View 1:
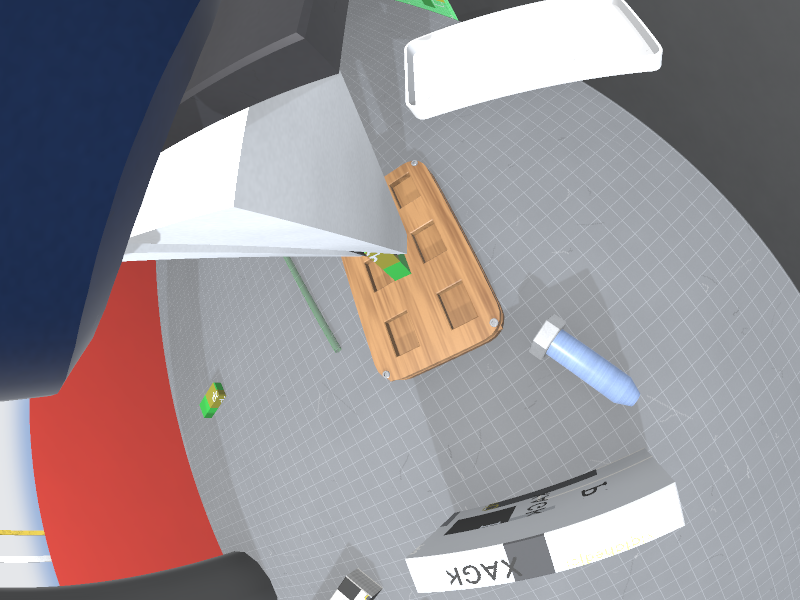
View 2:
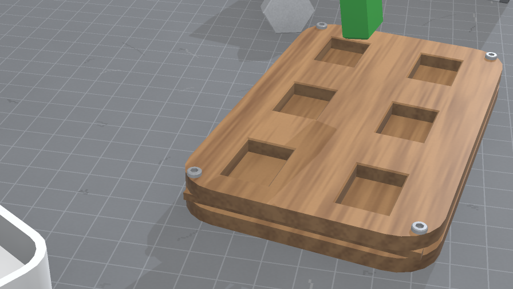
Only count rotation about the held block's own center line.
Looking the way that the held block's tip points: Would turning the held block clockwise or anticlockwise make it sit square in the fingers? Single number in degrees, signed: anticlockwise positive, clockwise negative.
-24
